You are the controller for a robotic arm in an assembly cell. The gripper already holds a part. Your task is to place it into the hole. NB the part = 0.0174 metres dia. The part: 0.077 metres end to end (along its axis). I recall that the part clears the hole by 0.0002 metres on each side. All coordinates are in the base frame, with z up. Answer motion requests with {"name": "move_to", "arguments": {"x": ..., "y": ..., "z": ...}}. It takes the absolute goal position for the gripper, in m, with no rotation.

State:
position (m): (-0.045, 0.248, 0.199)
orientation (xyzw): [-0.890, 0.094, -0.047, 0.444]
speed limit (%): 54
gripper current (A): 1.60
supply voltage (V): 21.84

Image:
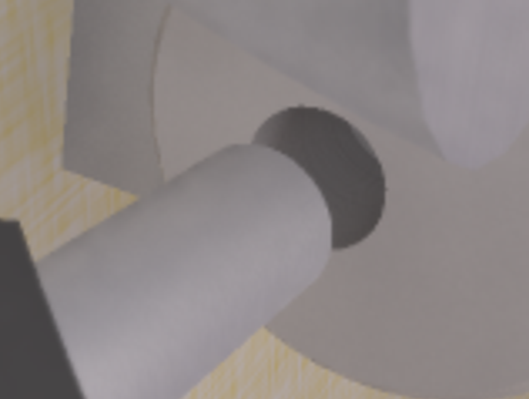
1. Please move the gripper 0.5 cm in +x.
{"name": "move_to", "arguments": {"x": -0.040, "y": 0.248, "z": 0.199}}
